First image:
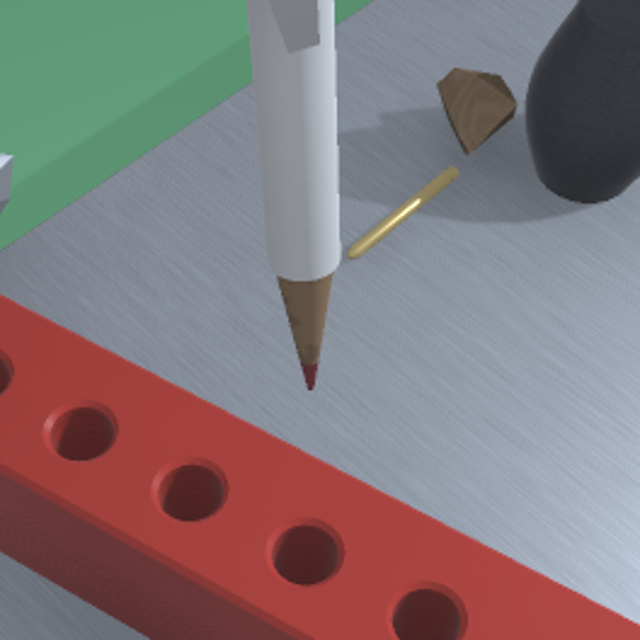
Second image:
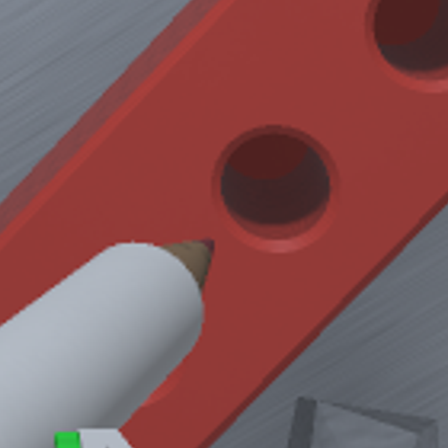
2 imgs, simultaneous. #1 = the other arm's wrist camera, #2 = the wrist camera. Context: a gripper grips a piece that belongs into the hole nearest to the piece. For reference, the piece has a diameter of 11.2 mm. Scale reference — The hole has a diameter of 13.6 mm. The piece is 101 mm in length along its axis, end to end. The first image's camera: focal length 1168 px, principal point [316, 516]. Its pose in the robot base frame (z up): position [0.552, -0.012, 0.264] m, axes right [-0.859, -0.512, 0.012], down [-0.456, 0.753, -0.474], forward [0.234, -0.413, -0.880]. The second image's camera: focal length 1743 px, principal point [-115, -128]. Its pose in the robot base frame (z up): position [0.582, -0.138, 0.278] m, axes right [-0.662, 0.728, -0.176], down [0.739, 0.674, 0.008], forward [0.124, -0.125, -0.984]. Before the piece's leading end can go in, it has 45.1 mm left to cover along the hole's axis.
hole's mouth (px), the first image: [305, 552]
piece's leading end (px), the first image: [310, 388]
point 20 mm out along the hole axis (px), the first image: [305, 504]
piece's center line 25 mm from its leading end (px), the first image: [304, 268]
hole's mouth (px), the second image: [275, 188]
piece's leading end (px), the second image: [209, 244]
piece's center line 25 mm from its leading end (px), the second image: [144, 302]
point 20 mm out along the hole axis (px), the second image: [283, 221]
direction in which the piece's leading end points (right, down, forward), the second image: [0.40, -0.01, 0.92]
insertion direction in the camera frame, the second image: [0.18, -0.01, 0.98]
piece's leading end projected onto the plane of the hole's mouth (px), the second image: [207, 166]
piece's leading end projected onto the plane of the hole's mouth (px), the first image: [309, 513]
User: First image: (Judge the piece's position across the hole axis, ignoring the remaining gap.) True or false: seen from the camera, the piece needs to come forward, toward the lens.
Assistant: True
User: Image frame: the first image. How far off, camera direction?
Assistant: 8.8 mm too far from the camera.
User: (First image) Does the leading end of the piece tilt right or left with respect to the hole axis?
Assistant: right
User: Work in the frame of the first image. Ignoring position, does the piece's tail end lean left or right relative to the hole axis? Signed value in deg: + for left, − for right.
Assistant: 3
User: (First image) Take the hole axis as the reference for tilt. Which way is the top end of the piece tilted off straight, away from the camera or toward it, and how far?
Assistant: Away from the camera, 13 degrees
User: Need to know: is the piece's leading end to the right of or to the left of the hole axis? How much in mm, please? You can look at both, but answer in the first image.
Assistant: 0.7 mm right
